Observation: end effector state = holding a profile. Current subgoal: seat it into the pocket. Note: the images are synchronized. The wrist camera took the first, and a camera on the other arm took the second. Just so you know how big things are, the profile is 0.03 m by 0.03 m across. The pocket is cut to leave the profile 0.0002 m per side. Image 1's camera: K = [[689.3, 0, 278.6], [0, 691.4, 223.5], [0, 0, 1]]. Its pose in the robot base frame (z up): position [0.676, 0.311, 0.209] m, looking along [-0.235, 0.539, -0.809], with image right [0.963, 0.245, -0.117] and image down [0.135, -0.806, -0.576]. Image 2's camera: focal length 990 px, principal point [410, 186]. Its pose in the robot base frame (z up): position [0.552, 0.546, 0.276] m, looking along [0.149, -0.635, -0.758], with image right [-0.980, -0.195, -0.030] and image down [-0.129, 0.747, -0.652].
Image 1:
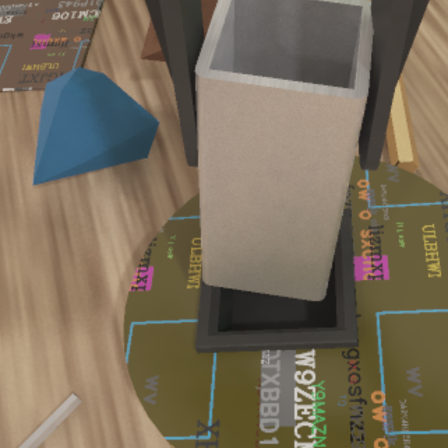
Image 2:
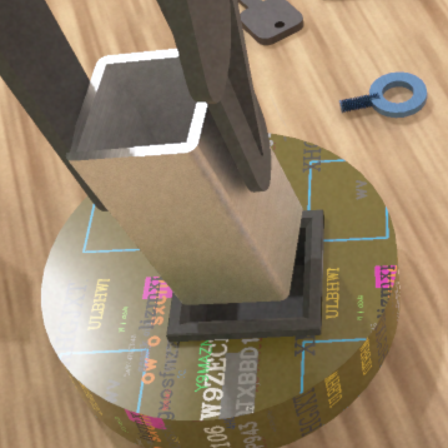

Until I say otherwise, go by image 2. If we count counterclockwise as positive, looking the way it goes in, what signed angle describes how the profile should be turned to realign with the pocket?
6.7°

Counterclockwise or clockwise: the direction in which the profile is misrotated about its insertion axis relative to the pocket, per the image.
clockwise

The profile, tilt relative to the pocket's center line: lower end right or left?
right

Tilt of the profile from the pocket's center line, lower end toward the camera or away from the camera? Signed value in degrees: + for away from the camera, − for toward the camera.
1.0

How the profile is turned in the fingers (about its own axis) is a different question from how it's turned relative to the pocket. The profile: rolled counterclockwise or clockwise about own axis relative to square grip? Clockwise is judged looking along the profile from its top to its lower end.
clockwise

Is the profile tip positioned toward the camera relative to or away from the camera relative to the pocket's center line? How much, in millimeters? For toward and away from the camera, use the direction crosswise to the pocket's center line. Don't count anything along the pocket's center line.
2 mm toward
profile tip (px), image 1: [271, 244]
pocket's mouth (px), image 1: [276, 273]
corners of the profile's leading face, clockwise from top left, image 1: [223, 192], [334, 208], [324, 302], [200, 283]
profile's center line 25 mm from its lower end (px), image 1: [277, 176]
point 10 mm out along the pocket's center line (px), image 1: [272, 252]
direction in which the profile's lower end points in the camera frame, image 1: [-0.07, 0.63, 0.77]
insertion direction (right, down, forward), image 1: [0.12, 0.58, 0.81]
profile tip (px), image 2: [242, 253]
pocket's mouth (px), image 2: [248, 268]
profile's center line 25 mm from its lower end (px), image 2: [207, 199]
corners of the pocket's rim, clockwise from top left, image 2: [198, 228], [305, 223], [301, 312], [187, 318]
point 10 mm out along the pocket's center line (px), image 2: [242, 247]
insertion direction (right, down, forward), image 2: [0.03, 0.65, 0.76]
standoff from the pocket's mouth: 10 mm
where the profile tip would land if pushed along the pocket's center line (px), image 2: [248, 276]
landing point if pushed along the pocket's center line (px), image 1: [276, 265]
